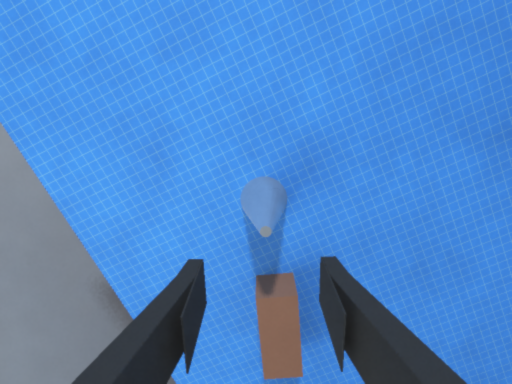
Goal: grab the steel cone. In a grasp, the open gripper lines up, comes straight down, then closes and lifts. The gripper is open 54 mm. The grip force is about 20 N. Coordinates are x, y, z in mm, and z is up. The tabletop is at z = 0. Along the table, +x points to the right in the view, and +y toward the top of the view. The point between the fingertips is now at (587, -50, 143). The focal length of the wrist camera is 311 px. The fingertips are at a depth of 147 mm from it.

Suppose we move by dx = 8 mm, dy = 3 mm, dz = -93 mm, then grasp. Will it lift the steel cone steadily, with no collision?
Yes

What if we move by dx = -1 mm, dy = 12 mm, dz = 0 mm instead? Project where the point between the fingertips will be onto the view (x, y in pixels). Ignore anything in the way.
(260, 257)

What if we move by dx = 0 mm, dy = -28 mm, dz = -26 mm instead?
(261, 299)

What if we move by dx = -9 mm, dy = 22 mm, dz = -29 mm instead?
(244, 216)

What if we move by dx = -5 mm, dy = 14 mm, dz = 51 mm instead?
(249, 329)

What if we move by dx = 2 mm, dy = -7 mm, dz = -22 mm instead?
(265, 269)

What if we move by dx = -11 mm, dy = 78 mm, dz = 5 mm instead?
(236, 109)

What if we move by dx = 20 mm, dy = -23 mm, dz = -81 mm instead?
(287, 249)

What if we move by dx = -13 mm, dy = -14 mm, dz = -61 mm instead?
(241, 250)
